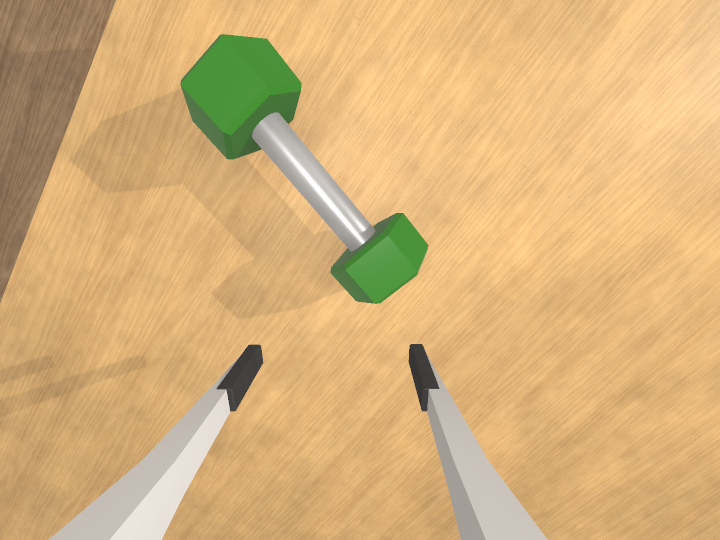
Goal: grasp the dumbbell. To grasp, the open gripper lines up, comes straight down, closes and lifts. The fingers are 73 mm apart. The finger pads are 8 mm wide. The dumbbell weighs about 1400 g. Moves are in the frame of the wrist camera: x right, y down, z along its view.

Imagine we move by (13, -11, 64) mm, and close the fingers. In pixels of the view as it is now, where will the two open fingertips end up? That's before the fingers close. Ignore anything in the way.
(311, 312) and (411, 311)

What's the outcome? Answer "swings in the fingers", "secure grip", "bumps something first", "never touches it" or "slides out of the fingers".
never touches it
